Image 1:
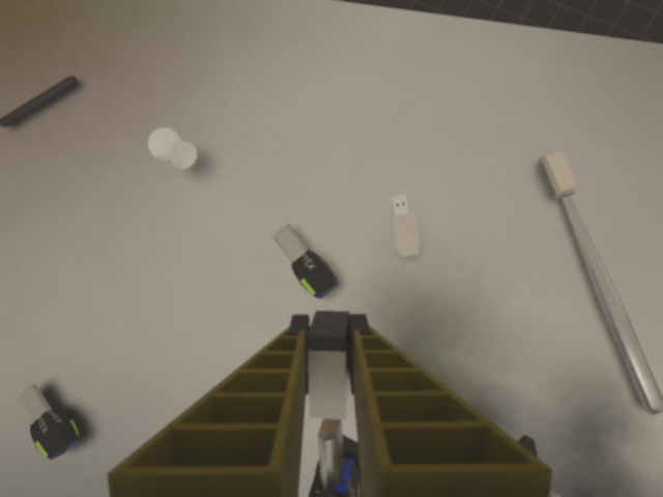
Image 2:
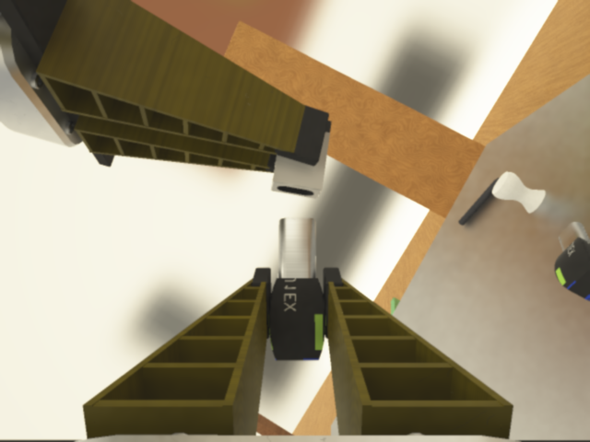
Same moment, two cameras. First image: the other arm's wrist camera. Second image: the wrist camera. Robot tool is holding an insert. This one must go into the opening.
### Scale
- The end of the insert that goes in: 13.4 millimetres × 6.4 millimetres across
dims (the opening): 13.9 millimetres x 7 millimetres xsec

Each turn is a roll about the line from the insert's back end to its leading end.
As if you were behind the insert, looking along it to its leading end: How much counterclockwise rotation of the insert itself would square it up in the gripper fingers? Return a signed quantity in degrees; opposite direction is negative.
0
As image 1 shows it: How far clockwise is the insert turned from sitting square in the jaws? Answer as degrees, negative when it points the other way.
0
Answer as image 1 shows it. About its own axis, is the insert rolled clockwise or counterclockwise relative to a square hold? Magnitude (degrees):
0°
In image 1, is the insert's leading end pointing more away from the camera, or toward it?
toward
